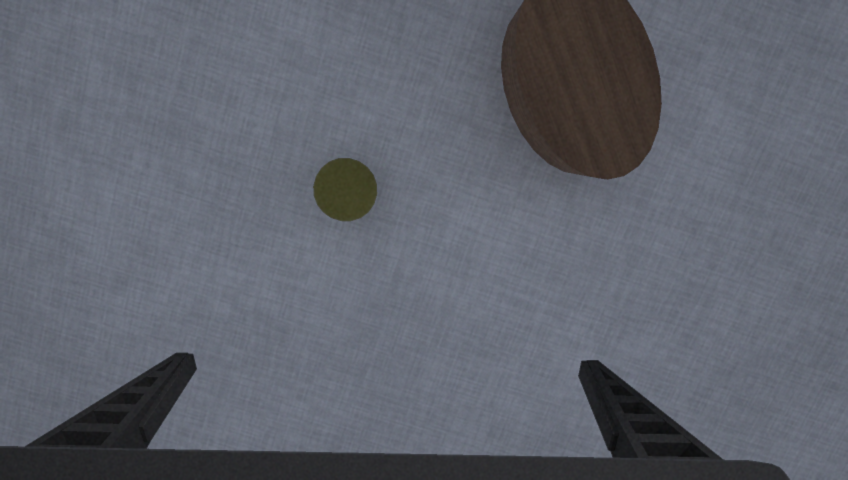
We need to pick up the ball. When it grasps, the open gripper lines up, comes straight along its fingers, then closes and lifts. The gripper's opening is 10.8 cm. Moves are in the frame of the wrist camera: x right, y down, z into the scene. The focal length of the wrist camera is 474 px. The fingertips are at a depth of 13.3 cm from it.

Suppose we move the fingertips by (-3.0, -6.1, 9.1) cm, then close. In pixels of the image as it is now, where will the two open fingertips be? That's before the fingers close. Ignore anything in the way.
(224, 182) and (452, 186)

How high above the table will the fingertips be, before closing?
2.3 cm

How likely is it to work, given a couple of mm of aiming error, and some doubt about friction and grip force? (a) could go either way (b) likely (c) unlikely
a

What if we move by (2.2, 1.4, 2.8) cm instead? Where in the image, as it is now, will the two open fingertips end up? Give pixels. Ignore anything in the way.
(298, 382) and (615, 388)

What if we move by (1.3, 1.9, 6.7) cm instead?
(303, 364) and (558, 368)

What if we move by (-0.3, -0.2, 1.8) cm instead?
(213, 341) and (552, 347)

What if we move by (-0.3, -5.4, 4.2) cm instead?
(243, 184) and (533, 190)

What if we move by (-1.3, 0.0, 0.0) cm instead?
(149, 360) and (533, 367)

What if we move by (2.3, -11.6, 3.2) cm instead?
(304, 5) and (614, 11)

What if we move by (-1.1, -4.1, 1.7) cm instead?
(185, 218) and (526, 224)
